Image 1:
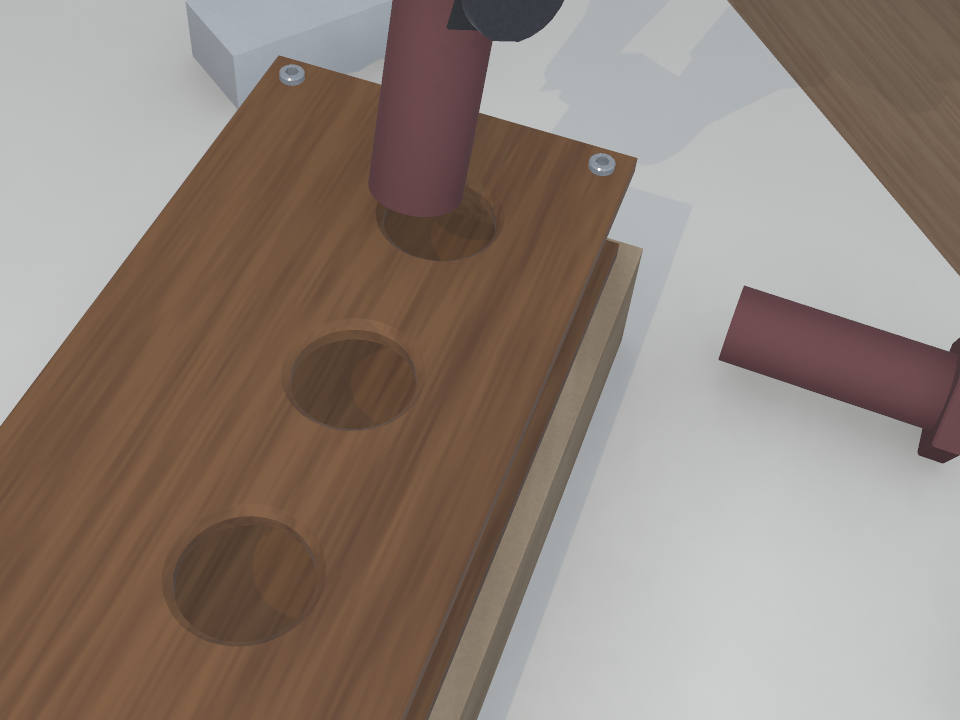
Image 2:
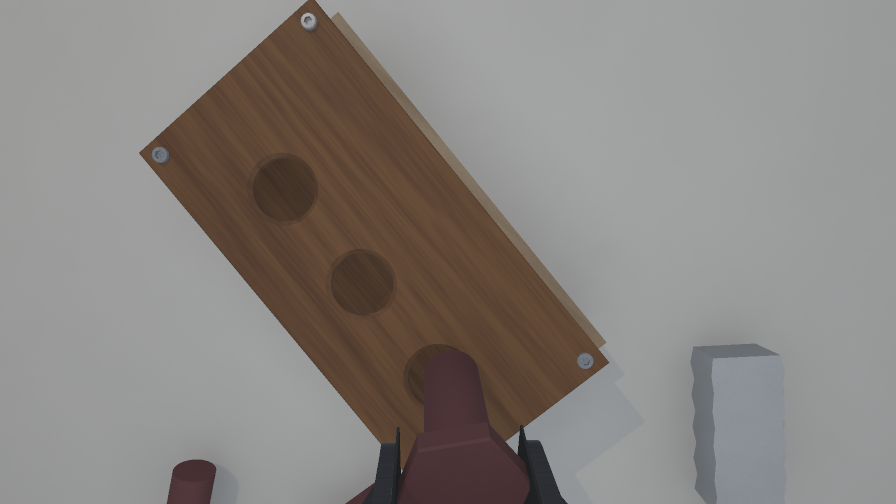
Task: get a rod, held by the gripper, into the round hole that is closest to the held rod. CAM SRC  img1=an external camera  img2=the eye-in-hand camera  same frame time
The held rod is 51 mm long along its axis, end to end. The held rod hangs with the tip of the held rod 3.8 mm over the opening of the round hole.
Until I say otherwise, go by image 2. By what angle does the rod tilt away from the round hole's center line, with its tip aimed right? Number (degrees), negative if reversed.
-7
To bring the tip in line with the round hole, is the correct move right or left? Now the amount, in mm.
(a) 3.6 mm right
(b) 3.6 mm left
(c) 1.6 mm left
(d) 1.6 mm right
b
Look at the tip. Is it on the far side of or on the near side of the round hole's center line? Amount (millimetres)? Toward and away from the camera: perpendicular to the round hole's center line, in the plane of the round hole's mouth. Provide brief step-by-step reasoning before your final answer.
Image 2: tip at (451, 374), round hole at (438, 379)
Image 1: tip at (415, 189), round hole at (440, 214)
Let g be the gap along the axis, d the offset away from image 2's camera, and s the offset to the right in image 2
s ≈ 3.6 mm
In image 2 it looks -2.1 mm out along the axis: 0.33 g + 0.94 d - 0.03 s = -2.1
In image 1 it looks 4.1 mm out along the axis: 0.71 g + 0.26 d + 0.65 s = 4.1
Solving: g = 3.7 mm, d = -3.4 mm
Answer: near side, 3.4 mm
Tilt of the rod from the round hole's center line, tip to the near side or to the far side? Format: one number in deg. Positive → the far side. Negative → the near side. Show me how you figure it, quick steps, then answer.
Tip at (451, 374)
50 mm back along its center line: (463, 493)
If it were straight, that would be at (440, 453)
The difference has a component of 36.7 px to the far side
At about 4.63 px/mm, that's 36.7 / 4.63 = 7.9 mm
Its rear end leans asin(7.9 / 50) = 9° that way, so its tip points to the near side
Answer: -9
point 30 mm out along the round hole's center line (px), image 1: (448, 78)
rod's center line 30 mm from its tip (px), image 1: (441, 33)
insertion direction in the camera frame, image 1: [-0.06, 0.63, 0.78]
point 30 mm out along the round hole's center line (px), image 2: (430, 418)
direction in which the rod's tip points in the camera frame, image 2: [-0.04, -0.25, 0.97]
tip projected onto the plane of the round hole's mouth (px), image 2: (452, 370)
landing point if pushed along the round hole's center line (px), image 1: (415, 204)
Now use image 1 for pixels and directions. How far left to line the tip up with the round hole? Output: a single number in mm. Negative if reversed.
-4.5
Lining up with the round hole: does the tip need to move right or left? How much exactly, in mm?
right, 4.5 mm
